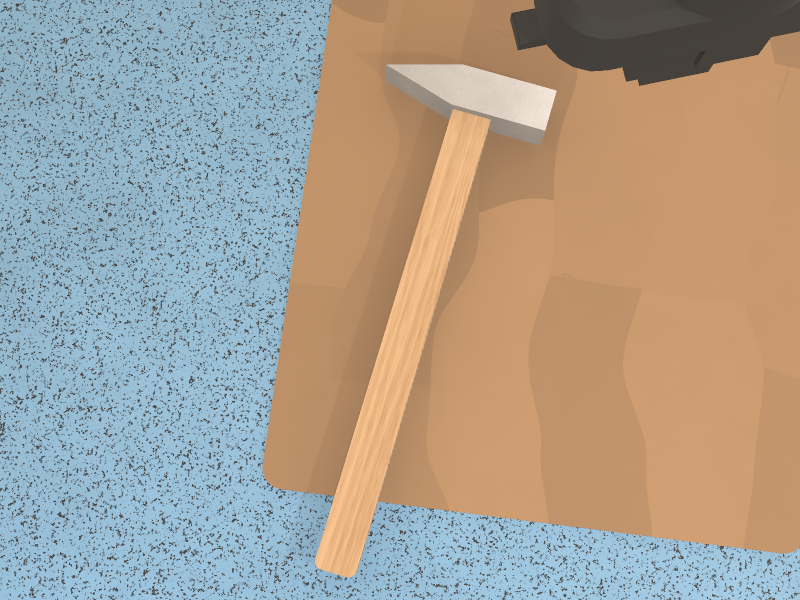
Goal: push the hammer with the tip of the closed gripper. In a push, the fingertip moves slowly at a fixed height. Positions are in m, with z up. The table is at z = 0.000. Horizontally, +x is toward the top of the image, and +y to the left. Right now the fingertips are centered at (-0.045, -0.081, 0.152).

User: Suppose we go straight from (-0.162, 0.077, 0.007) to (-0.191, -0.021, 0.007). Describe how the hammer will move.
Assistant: It slides, and turns counterclockwise by about 25° (seen from above).
